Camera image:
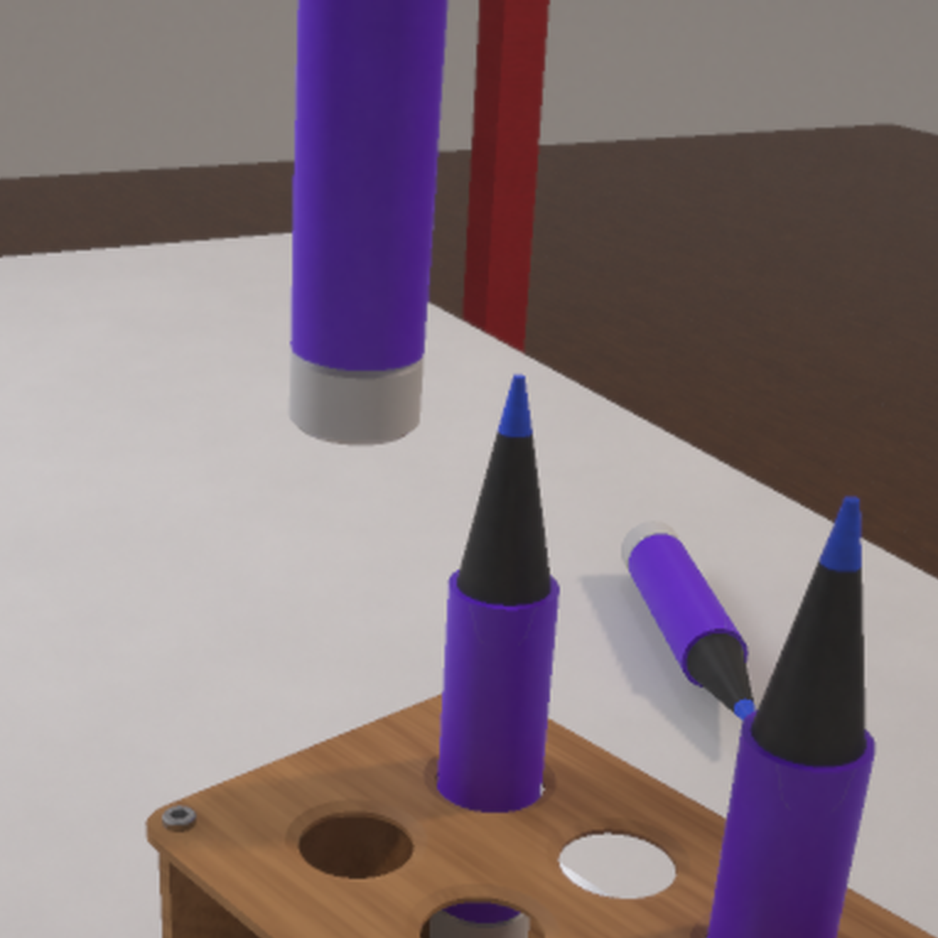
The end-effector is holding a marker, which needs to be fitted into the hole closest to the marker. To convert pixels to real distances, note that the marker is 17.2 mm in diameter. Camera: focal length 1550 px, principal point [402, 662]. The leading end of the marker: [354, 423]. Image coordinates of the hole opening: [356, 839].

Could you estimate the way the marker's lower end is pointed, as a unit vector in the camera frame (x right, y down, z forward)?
[-0.06, 0.86, 0.50]
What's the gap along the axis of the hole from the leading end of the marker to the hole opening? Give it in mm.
68.7 mm
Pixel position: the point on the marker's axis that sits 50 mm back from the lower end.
[372, 15]
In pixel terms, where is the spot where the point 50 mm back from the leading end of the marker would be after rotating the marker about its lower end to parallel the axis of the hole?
[362, 13]
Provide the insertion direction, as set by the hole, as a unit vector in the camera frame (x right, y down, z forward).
[-0.03, 0.88, 0.48]
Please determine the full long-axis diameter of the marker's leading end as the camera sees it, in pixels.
115 px
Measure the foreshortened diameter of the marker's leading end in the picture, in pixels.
42 px
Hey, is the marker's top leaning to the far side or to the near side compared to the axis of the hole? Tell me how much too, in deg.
near side, 2°
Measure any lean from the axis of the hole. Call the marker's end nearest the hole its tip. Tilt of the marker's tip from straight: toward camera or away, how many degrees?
Away, 2°
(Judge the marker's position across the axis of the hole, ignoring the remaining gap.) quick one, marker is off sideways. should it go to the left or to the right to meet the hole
to the right
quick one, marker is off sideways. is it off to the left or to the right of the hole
to the left
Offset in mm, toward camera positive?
3.5 mm
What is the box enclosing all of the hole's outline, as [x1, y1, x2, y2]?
[298, 806, 414, 873]
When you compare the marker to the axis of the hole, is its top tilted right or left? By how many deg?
right, 1°
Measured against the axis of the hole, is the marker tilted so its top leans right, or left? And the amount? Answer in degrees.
right, 1°
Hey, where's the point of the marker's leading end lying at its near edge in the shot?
[353, 445]
